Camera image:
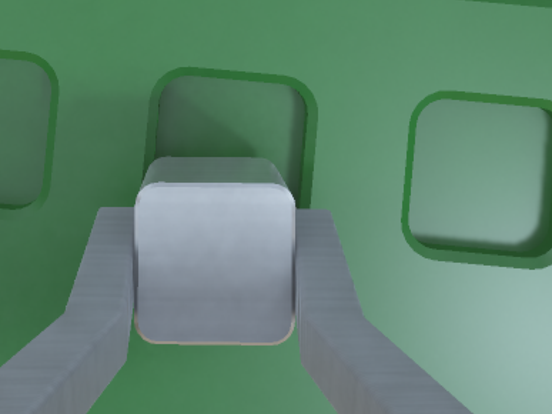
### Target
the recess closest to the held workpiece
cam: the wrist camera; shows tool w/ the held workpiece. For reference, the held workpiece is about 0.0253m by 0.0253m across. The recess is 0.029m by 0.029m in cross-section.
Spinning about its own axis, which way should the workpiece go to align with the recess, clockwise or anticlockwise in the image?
It should go clockwise.
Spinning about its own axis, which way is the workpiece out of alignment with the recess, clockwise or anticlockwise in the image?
It's out anticlockwise.
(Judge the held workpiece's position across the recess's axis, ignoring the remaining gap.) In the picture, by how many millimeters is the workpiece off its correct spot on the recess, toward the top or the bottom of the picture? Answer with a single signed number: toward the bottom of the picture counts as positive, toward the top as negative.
+13 mm
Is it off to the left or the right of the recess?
left
